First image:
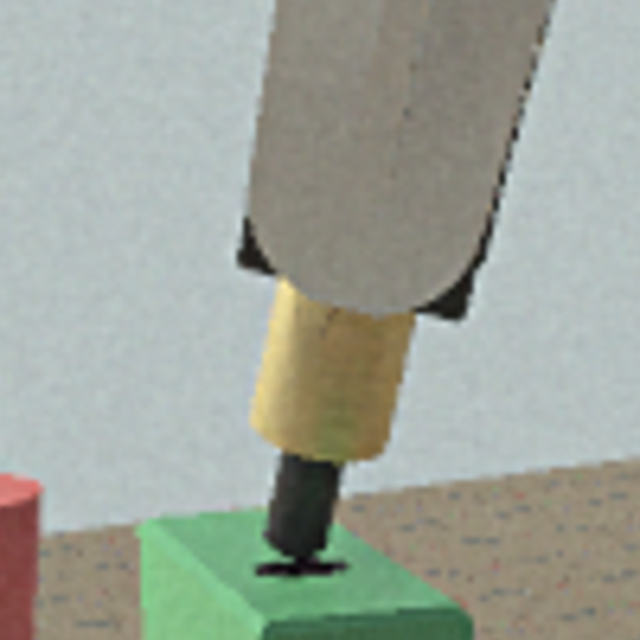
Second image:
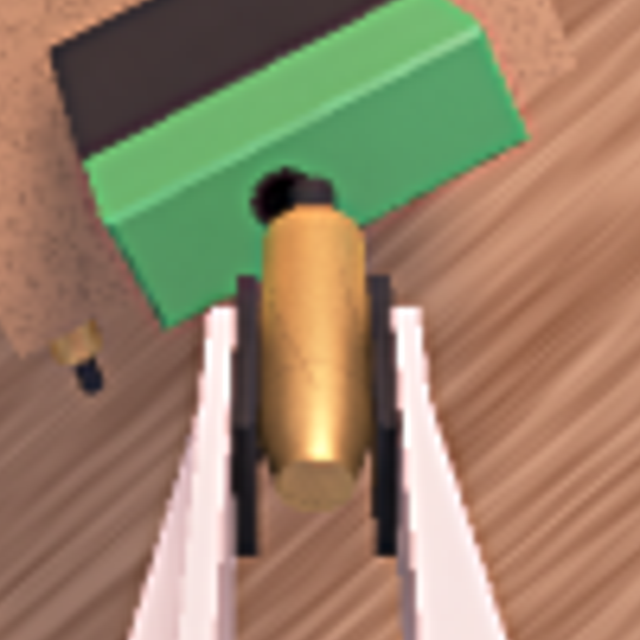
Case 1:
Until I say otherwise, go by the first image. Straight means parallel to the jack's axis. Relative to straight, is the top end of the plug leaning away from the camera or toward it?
It leans 16.0 degrees toward the camera.
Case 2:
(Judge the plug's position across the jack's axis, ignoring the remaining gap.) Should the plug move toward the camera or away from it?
toward
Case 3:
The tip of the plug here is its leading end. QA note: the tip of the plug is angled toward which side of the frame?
Left
